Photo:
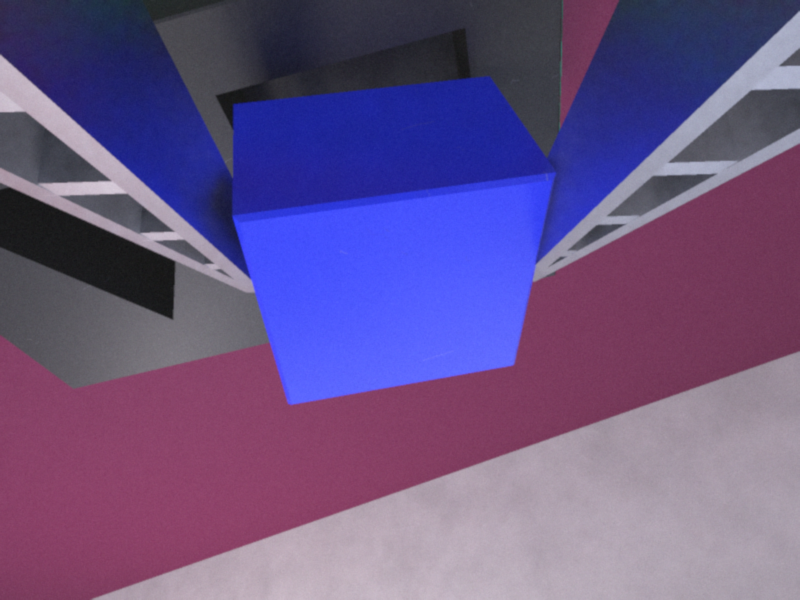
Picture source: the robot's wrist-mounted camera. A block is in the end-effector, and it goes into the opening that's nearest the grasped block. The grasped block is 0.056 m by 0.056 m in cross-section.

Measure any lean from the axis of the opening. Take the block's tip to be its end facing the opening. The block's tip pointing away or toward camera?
away

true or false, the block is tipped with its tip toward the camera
false

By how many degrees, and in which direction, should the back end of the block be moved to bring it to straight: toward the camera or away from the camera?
3°, away from the camera

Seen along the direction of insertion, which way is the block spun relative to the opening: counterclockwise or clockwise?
It's spun clockwise.

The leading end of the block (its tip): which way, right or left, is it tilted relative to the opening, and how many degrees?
Left, 4°

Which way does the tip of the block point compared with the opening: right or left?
Left

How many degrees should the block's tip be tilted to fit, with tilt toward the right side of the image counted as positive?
4°

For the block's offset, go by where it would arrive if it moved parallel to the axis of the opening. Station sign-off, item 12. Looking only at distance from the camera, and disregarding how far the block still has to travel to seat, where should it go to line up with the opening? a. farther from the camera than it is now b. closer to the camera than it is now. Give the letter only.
b

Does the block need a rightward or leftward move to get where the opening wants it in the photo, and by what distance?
Rightward, 0.7 mm
